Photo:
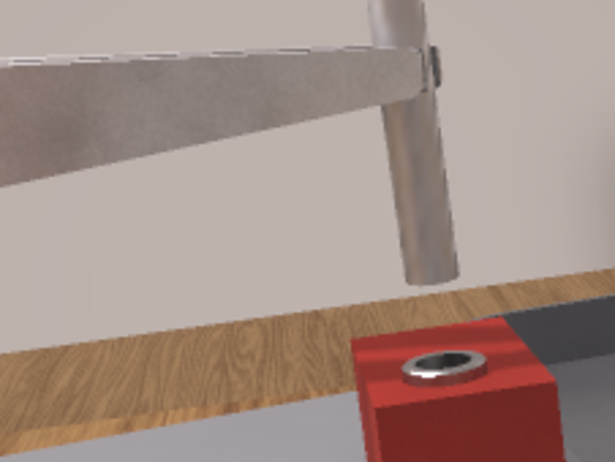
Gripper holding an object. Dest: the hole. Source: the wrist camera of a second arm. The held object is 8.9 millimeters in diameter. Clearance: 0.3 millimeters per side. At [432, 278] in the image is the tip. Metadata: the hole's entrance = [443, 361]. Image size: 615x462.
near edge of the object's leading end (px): [433, 285]
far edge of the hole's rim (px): [442, 354]
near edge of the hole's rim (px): [444, 368]
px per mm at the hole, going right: 6.1
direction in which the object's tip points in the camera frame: [0.16, 0.96, 0.25]
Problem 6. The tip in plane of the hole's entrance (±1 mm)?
no
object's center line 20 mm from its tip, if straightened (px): [417, 157]
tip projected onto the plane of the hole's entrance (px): [442, 361]
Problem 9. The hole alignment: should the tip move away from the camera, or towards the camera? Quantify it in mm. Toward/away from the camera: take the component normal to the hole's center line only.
0.0 mm
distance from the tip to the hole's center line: 0.1 mm
